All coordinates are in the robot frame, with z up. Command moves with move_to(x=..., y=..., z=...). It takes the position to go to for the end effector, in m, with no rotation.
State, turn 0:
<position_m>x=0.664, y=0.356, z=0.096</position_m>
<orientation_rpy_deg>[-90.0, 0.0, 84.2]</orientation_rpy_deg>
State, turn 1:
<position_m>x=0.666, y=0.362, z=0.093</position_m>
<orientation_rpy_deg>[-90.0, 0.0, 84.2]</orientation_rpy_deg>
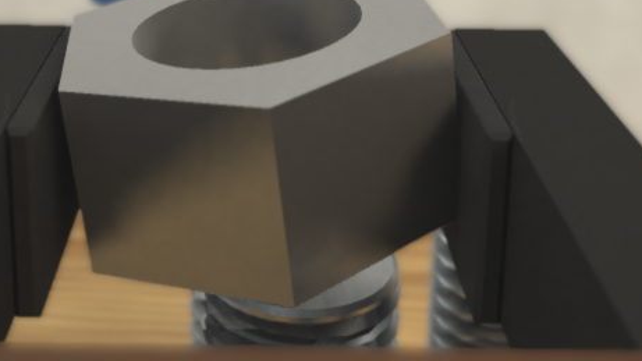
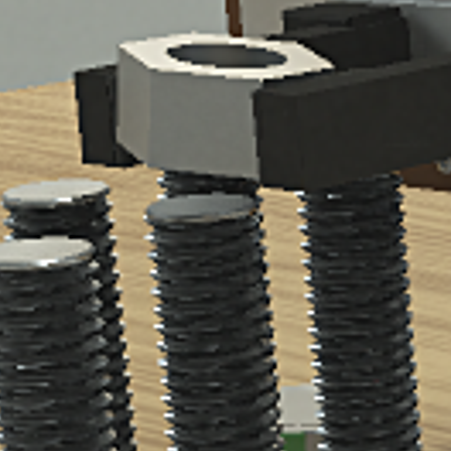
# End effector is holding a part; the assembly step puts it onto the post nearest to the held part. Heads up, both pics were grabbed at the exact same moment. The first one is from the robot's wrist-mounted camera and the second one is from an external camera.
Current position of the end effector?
x=0.666, y=0.362, z=0.093
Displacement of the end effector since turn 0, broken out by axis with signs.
x=0.002, y=0.006, z=-0.003
